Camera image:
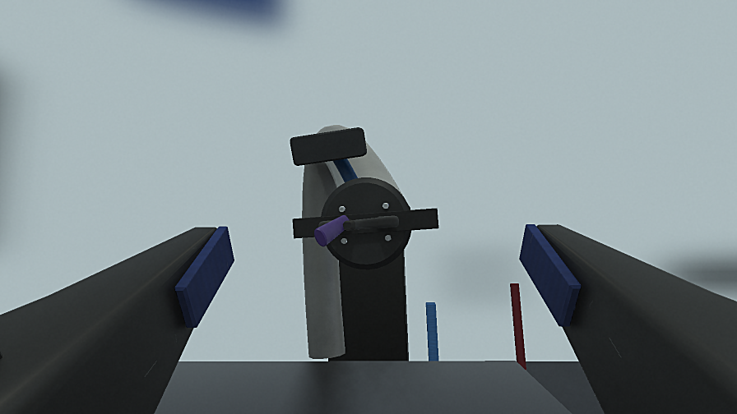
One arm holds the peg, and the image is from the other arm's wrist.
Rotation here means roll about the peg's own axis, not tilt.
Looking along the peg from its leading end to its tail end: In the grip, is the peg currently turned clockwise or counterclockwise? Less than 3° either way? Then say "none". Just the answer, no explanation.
counterclockwise
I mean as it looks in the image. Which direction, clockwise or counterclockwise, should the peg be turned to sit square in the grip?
clockwise
